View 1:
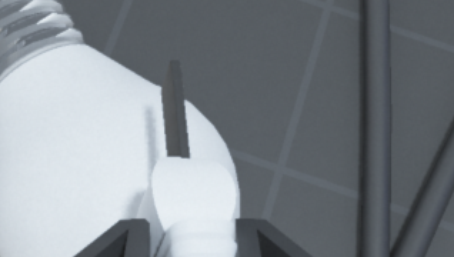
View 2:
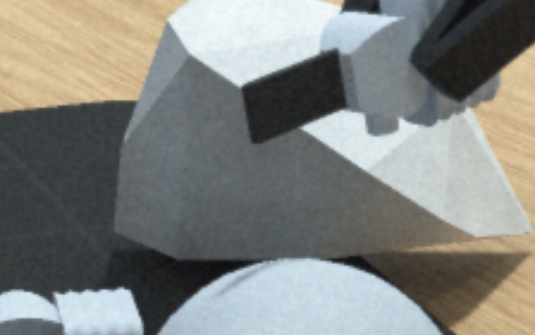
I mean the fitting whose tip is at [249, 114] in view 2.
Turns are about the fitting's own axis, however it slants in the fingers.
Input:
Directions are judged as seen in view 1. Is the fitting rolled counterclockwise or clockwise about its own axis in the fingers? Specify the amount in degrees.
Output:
12.5 degrees clockwise
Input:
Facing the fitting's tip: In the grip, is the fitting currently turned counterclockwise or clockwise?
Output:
counterclockwise
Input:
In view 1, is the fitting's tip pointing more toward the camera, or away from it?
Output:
away
